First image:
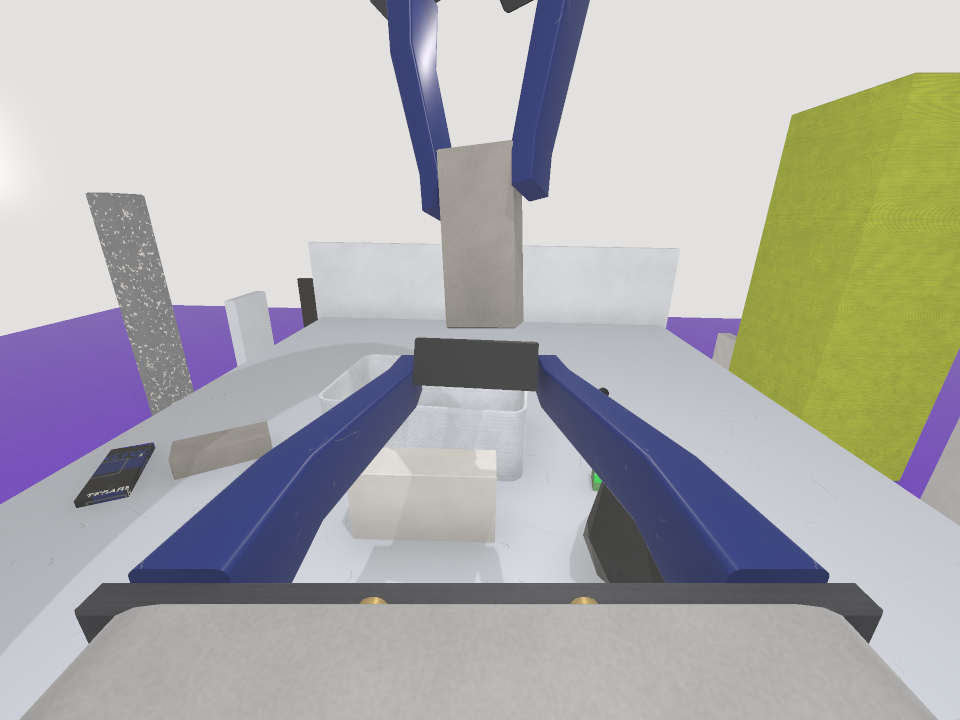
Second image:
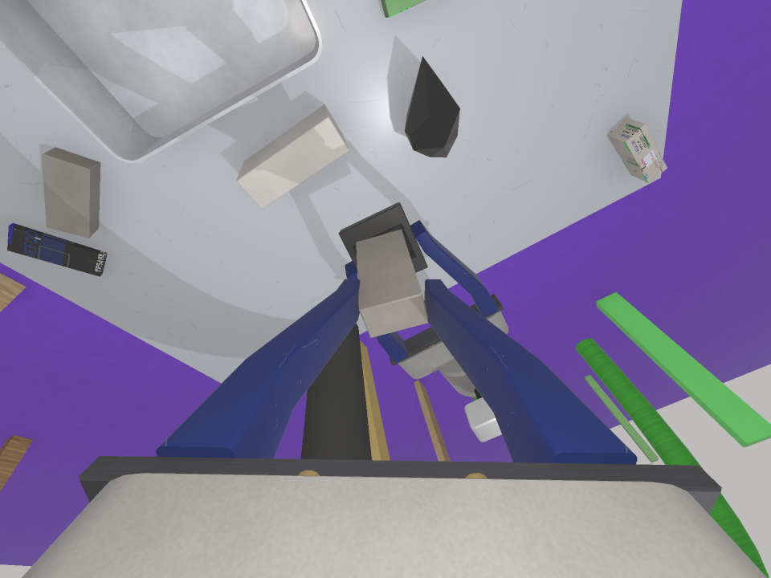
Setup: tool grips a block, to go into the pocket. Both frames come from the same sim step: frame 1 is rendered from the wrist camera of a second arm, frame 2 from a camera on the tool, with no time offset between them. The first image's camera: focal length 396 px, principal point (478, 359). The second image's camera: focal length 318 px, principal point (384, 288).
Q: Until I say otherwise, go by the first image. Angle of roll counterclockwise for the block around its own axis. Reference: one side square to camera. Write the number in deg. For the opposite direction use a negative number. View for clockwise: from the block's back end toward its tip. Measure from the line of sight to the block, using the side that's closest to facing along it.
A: -15
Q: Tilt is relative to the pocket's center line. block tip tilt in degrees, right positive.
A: 5
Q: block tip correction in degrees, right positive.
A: -5
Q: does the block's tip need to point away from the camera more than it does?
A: no
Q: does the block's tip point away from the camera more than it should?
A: yes
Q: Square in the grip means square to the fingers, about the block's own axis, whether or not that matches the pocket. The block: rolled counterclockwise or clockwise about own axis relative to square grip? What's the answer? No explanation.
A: Counterclockwise
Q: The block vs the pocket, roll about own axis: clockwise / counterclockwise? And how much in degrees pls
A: Clockwise, 9°
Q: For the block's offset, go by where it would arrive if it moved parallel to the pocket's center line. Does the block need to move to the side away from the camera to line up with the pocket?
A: No
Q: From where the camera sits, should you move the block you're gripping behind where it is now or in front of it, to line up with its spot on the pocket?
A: In front
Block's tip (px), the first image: (486, 325)
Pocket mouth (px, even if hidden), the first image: (482, 345)
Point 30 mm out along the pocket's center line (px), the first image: (486, 283)
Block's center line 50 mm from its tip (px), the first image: (482, 218)
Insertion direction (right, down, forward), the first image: [-0.05, 1.00, -0.06]
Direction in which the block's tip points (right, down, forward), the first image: [0.04, 0.97, 0.22]
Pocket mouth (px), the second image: (384, 251)
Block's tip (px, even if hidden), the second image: (382, 247)
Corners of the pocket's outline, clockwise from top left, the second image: (355, 247), (400, 226), (413, 255), (369, 275)
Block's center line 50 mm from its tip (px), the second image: (389, 286)
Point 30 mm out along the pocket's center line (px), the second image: (385, 261)
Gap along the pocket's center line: 10 mm
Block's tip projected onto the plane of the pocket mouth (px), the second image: (382, 245)
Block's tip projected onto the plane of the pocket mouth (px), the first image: (485, 346)
